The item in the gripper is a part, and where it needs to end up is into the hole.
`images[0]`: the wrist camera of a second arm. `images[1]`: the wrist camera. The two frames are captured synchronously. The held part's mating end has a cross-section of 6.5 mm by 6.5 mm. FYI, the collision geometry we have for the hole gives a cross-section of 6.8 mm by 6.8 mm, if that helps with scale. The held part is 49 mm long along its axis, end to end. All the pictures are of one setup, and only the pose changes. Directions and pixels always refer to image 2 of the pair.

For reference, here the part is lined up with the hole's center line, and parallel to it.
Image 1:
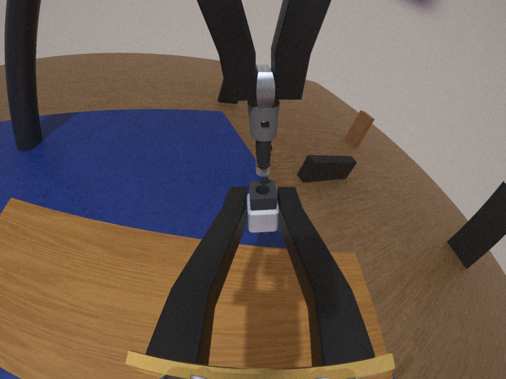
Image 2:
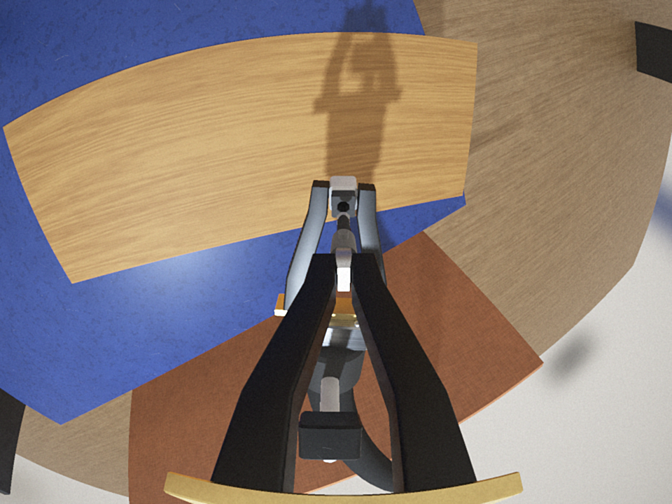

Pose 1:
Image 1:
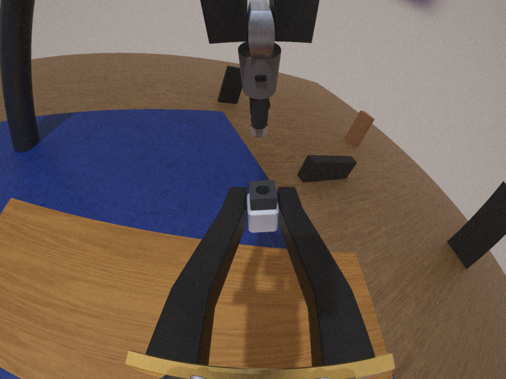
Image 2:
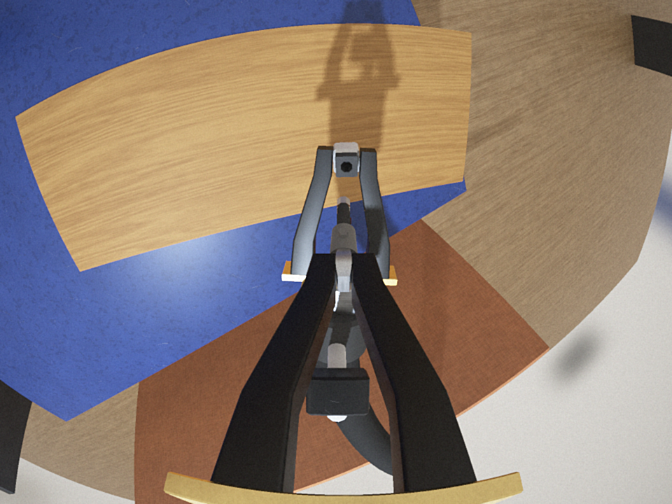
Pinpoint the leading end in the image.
[343, 200]

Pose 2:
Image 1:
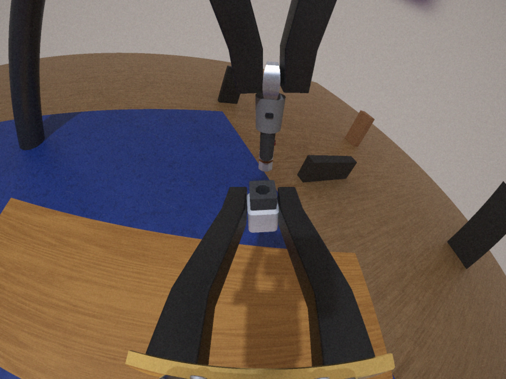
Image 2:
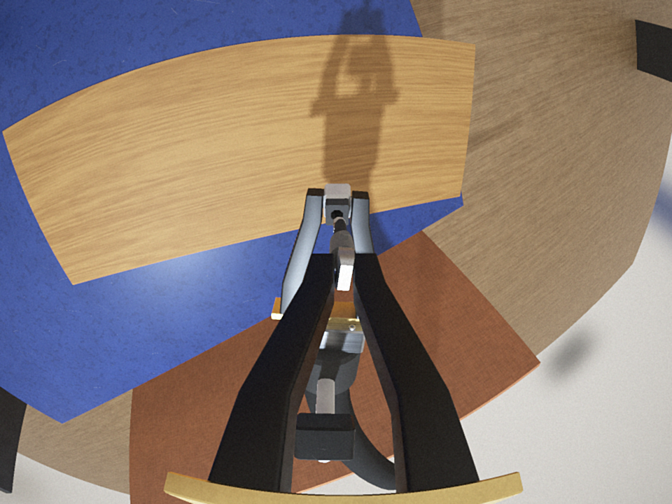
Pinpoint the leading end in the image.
[339, 222]
